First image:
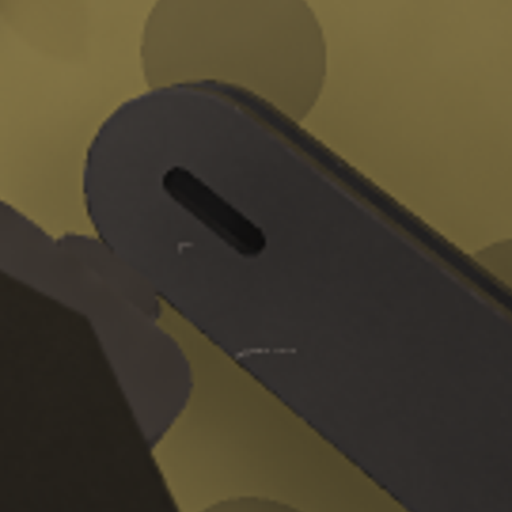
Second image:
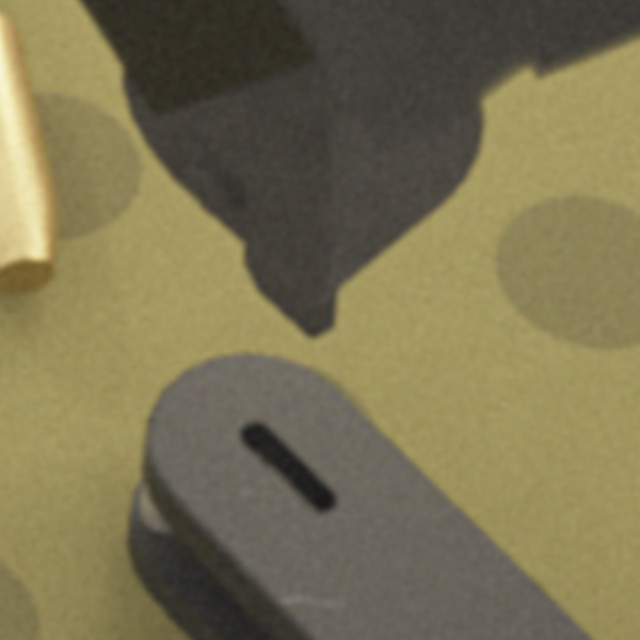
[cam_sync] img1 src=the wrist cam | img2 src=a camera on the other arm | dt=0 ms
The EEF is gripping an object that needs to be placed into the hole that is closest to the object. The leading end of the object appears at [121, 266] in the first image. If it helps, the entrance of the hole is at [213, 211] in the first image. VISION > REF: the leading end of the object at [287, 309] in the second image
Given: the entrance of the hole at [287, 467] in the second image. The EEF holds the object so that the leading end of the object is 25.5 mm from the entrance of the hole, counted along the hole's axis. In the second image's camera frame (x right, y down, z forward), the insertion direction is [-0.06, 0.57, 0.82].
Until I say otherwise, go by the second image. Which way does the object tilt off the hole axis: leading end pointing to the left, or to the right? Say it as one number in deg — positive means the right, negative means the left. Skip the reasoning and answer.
5
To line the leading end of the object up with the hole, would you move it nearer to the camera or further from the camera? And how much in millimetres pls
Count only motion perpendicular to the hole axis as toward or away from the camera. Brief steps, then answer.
The second image: leading end at [287, 309], hole at [287, 467]
The first image: leading end at [121, 266], hole at [213, 211]
Let g be the gap along the axis, d the offset away from the second image's camera, and s the offset to the right in the second image
s ≈ -3.6 mm
In the second image it looks 12.6 mm out along the axis: 0.56 g + 0.83 d + 0.01 s = 12.6
In the first image it looks 9.3 mm out along the axis: 0.21 g - 0.64 d - 0.74 s = 9.3
Solving: g = 25.5 mm, d = -2.0 mm
Answer: 2.0 mm further
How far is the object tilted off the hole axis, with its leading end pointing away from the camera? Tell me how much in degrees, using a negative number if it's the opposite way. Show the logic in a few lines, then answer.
Leading end at [287, 309]
30 mm back along its center line: [300, 103]
If it were straight, that would be at [349, 72]
The difference has a component of 38.6 px nearer to the camera
At about 10.1 px/mm, that's 38.6 / 10.1 = 3.8 mm
Its back end leans asin(3.8 / 30) = 7° that way, so its leading end points further from the camera
Answer: 7
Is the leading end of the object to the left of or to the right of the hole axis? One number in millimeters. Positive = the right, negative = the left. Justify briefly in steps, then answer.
Leading end at [287, 309], hole at [287, 467]
Gap along the axis ≈ 25.5 mm
Pushed straight in, it lands at [244, 475]
Its miss has a component of 39.6 px to the left
Scale that way ≈ 11.04 px/mm
Offset = 39.6 / 11.04 = 3.6 mm
Answer: -3.6
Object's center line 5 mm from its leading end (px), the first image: [102, 282]
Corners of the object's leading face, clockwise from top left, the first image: [92, 234], [158, 288], [150, 299], [84, 245]
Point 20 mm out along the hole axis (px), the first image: [175, 239]
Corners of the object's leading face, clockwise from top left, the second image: [252, 287], [263, 279], [322, 332], [311, 341]
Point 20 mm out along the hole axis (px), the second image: [323, 339]
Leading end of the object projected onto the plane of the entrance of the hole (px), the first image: [176, 228]
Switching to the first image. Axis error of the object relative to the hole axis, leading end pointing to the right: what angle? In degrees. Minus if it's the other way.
6
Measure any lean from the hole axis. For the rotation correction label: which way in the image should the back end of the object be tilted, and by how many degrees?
Right, 6°
